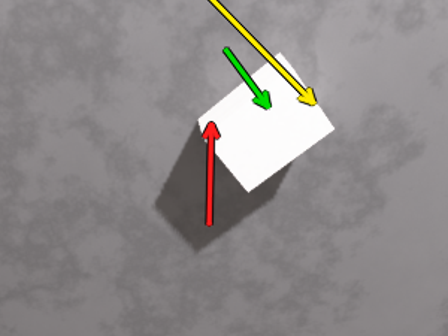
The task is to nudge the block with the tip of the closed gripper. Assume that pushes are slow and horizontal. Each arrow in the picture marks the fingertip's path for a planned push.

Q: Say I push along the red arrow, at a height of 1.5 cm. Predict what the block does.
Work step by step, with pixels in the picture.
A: The push goes from (209, 223) to (211, 124).
In the picture, it goes mostly up.
The center of mass is at (263, 123).
The push's line passes left of the center of mass.
Pushing up, left of the center of mass, turns it clockwise.
Answer: It slides, and turns clockwise by about 25° (seen from above).
